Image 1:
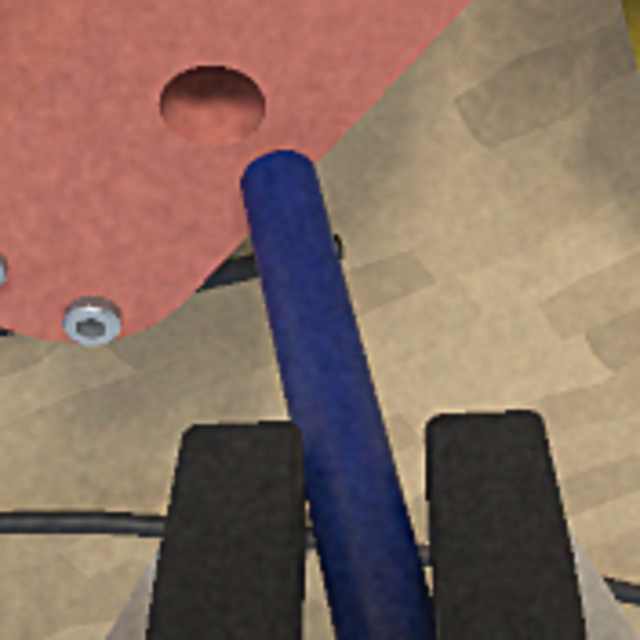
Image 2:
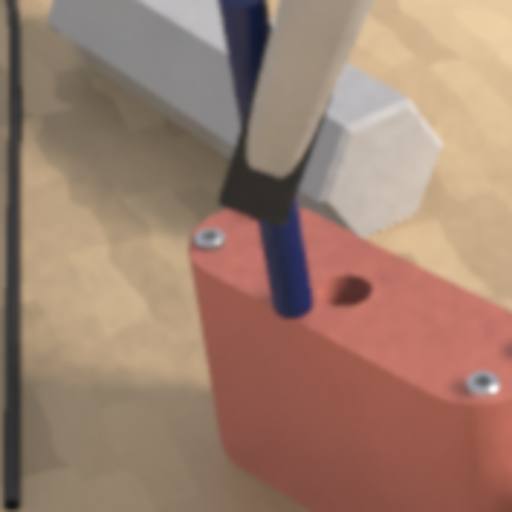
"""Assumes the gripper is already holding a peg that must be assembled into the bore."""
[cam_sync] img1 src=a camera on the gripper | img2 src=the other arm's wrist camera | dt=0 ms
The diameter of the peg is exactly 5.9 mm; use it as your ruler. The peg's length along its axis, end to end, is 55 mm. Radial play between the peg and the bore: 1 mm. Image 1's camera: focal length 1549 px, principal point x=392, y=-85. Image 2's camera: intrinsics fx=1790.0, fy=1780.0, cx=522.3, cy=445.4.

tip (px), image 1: x=278, y=179
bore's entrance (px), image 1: x=212, y=106
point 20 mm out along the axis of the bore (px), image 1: x=193, y=320
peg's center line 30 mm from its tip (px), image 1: x=360, y=519
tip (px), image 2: x=293, y=304
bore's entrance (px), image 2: x=345, y=290
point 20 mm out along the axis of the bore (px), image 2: x=333, y=173
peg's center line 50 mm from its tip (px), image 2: x=246, y=25
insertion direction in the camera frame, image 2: [0.02, 0.75, 0.66]
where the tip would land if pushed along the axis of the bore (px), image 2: x=293, y=308
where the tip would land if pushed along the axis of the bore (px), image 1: x=278, y=172

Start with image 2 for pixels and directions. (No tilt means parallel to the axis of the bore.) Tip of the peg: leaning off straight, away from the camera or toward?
Away

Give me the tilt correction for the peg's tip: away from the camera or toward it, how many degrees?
Toward the camera, 11°

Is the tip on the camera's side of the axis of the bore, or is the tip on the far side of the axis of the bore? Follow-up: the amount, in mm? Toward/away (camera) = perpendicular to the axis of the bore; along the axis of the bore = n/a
camera's side, 3 mm

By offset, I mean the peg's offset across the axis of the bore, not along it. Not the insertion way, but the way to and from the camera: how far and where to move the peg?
3 mm farther from the camera

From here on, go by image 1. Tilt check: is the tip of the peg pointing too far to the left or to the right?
left

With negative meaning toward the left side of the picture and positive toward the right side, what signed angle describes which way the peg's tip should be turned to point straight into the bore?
+11°
